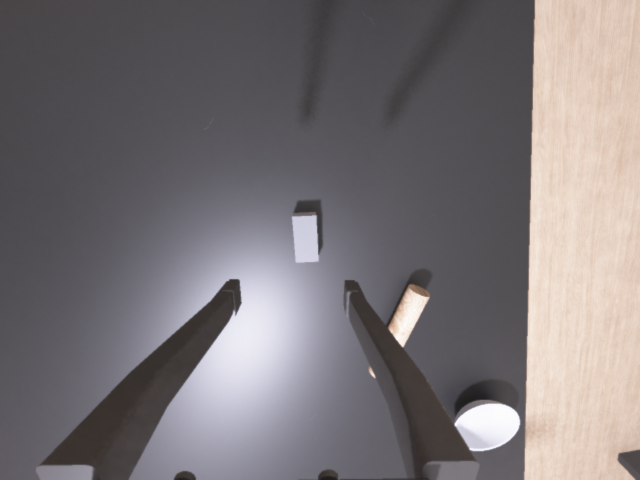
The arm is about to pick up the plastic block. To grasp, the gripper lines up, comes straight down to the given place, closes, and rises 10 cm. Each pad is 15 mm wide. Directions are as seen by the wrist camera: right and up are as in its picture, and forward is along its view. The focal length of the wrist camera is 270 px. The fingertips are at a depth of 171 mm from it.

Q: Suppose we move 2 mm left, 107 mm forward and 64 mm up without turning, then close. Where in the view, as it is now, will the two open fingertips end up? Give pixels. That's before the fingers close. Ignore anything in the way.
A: (269, 208) and (332, 209)

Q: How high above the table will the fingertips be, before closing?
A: 3 mm

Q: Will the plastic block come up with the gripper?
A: Yes
